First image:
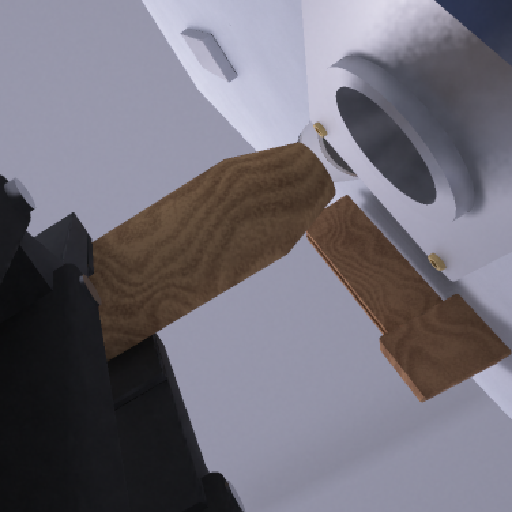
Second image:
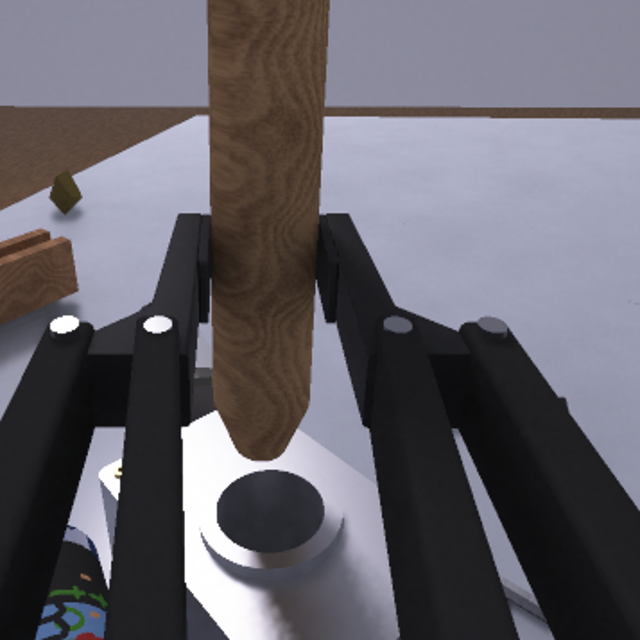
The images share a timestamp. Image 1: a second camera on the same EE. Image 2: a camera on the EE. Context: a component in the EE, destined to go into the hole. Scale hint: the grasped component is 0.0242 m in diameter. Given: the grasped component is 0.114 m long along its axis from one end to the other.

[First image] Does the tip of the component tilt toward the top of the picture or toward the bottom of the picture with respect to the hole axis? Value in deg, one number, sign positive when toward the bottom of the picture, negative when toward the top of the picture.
2
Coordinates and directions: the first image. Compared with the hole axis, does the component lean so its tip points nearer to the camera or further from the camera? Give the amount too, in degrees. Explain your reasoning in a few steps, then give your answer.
If it were straight, the component would be seen about 81° from end-on
It's seen about 74° from end-on
Its rear end leans 81 - 74 = 7° nearer to the camera, so its tip points further from the camera
=> 7° further
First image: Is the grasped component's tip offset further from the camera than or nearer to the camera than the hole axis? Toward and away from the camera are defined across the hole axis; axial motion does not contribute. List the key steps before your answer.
The first image: tip at (314,169), hole at (382,145)
The second image: tip at (260,441), hole at (269,508)
Let g be the gap along the axis, d the offset away from the first image's camera, and s the offset downward in the first image
s ≈ -3.4 mm
In the first image it looks 12.8 mm out along the axis: 0.96 g + 0.27 d = 12.8
In the second image it looks 15.5 mm out along the axis: 0.73 g + 0.63 d - 0.25 s = 15.5
Solving: g = 10.1 mm, d = 11.6 mm
=> Further
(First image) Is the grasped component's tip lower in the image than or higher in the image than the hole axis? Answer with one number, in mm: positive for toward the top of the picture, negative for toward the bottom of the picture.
3.4
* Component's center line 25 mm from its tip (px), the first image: (213,231)
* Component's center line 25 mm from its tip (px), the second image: (261,361)
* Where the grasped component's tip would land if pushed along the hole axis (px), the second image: (262,474)
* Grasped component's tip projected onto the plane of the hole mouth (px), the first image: (357,141)
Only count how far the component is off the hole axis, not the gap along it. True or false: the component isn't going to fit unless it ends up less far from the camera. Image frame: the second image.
True
